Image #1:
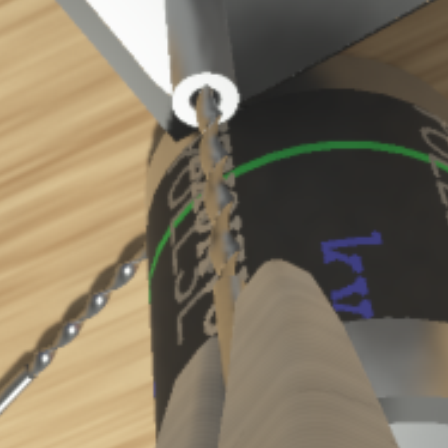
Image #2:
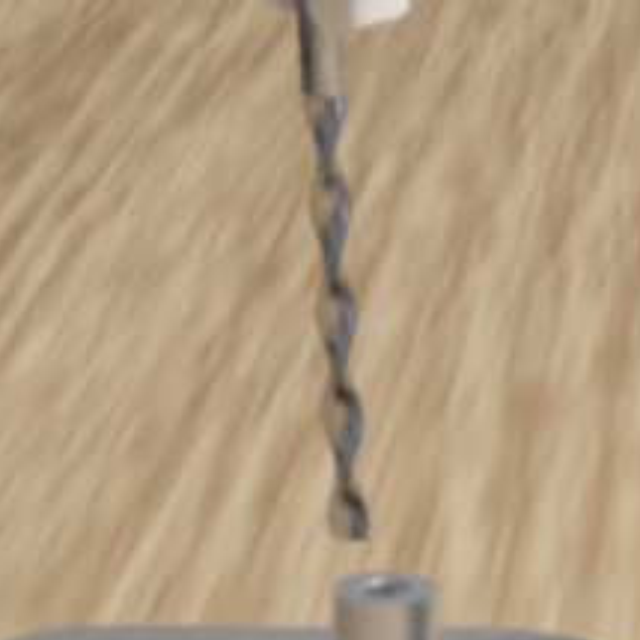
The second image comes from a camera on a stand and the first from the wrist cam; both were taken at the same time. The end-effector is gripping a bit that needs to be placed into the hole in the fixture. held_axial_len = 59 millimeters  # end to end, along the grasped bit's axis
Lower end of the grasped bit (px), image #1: [207, 95]
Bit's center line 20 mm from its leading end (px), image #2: [333, 267]
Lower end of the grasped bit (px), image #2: [348, 538]
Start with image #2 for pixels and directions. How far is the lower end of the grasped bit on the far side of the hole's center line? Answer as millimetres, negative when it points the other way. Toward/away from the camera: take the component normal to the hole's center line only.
1.7
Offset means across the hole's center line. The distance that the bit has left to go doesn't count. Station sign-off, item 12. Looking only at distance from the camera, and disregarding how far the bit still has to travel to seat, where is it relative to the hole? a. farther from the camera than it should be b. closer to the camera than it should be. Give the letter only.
a
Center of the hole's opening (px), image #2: [384, 587]
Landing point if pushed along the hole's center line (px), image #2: [348, 579]
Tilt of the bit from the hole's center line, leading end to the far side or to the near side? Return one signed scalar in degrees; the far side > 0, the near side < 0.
-2
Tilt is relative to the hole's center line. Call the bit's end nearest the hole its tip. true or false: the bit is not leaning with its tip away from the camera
true
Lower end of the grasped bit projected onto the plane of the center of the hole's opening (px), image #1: [205, 78]
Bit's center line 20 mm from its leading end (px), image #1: [219, 204]
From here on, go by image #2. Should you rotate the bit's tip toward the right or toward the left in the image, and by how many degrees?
Toward the left, 3°
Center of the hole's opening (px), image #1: [205, 100]
